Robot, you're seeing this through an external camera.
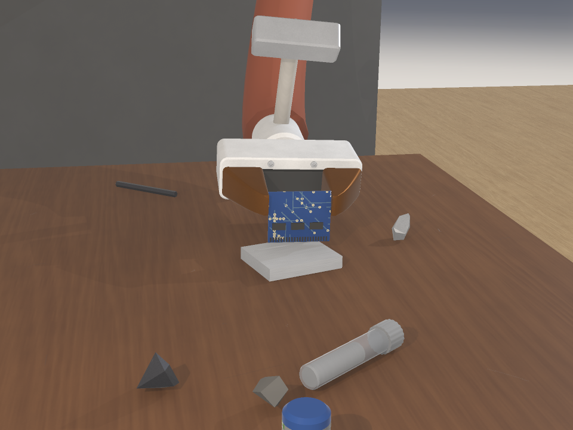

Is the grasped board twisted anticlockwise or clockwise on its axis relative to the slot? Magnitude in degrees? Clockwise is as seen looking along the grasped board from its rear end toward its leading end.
20° clockwise
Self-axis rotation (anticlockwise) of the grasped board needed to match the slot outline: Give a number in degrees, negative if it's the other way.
20
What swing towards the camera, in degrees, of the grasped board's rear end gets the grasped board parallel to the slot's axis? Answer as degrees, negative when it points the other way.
0
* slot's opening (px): (282, 245)
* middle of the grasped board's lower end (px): (298, 241)
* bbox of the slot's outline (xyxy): [253, 240, 311, 251]
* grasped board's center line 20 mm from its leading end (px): (299, 216)
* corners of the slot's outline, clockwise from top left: (253, 250), (310, 240), (311, 241), (254, 251)
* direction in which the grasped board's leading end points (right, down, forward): [-0.02, 0.95, 0.31]
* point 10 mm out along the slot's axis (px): (283, 233)
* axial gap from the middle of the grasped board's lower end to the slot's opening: 2.6 mm
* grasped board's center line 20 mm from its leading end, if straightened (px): (299, 216)
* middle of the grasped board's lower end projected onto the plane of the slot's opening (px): (298, 244)
